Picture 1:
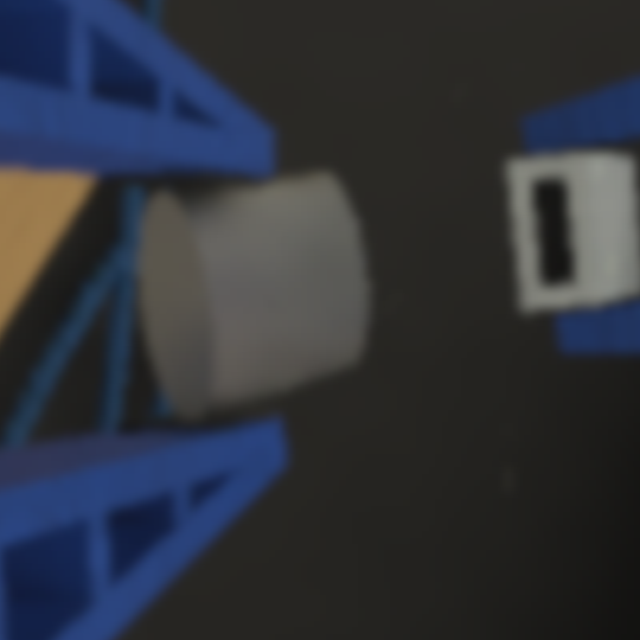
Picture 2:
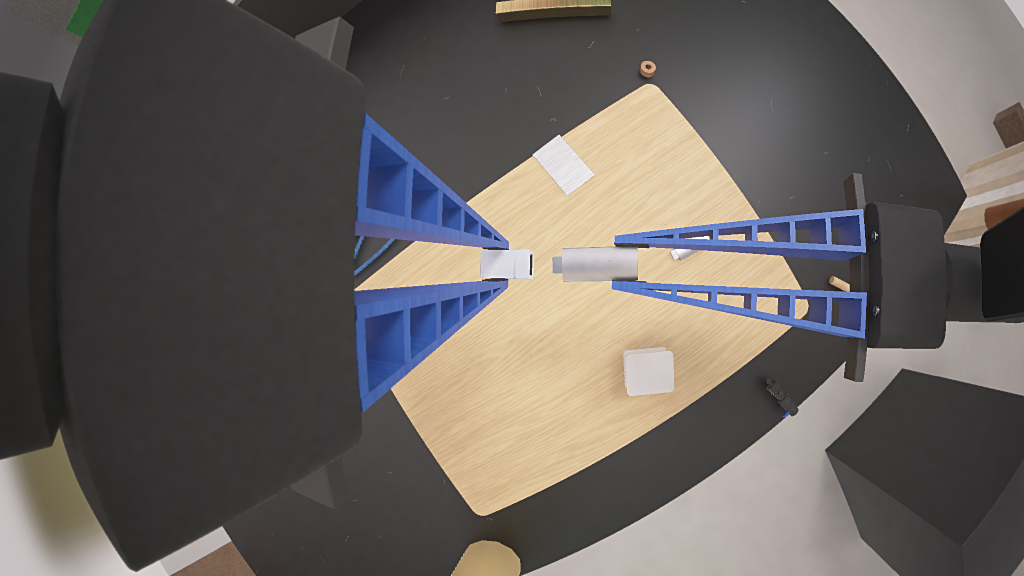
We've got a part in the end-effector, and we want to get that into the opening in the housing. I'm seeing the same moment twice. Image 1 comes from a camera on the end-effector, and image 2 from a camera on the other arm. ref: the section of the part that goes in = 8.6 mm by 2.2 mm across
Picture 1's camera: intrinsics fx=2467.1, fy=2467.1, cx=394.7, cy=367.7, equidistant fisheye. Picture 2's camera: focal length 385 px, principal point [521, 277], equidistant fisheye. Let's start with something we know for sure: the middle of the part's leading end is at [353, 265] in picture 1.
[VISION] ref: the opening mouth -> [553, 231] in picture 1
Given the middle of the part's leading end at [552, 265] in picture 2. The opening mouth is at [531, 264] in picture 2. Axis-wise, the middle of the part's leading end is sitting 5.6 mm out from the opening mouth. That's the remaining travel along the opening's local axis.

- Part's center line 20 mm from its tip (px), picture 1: [279, 283]
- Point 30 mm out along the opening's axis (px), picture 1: [474, 239]
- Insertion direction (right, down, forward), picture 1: [0.27, -0.07, 0.96]
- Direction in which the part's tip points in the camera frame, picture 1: [0.28, -0.11, 0.95]
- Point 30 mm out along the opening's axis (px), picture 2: [594, 265]
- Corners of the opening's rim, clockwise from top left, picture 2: [530, 253], [532, 254], [531, 275], [529, 275]
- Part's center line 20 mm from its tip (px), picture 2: [592, 264]
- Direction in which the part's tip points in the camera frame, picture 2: [-0.95, 0.02, 0.32]
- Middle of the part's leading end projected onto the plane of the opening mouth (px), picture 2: [542, 265]
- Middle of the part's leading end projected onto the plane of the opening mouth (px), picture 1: [371, 263]
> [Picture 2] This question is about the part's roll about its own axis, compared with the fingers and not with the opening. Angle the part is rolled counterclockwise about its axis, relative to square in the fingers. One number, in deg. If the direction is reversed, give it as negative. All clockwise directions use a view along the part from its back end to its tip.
5
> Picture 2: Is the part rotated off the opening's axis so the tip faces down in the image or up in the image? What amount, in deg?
2° down
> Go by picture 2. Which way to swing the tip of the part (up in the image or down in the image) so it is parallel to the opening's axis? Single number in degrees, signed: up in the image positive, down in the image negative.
2
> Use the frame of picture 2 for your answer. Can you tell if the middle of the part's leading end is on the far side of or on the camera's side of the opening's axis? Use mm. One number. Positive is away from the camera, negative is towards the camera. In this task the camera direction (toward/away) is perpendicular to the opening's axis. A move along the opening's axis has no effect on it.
17.1
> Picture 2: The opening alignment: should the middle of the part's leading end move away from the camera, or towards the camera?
Towards
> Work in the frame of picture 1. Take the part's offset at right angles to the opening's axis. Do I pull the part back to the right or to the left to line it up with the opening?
right
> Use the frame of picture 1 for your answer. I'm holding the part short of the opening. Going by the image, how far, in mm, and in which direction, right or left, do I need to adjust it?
16.9 mm, right
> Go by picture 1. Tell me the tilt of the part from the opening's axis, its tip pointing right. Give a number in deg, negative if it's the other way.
1
